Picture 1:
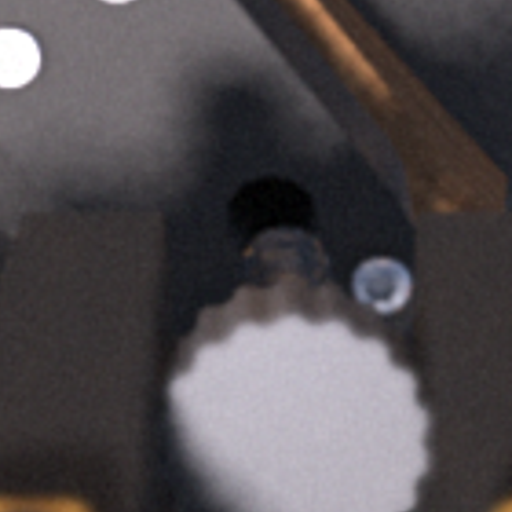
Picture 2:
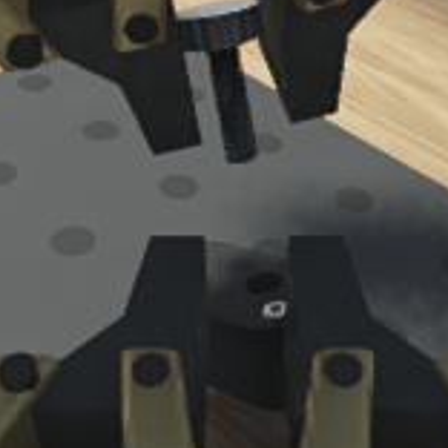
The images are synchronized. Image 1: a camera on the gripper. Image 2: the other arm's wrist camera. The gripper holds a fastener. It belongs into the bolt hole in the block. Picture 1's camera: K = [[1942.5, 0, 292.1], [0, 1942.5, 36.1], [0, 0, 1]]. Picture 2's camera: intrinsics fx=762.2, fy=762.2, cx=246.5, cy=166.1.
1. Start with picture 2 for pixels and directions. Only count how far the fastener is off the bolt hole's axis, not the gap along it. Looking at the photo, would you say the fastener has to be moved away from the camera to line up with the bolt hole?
No
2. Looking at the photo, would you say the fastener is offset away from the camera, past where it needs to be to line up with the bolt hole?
Yes
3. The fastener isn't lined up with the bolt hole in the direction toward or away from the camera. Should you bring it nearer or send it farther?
Nearer
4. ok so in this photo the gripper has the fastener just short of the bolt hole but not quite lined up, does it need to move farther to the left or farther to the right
farther to the left
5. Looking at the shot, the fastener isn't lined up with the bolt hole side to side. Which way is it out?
Right
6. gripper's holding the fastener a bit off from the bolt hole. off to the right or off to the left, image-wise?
to the right
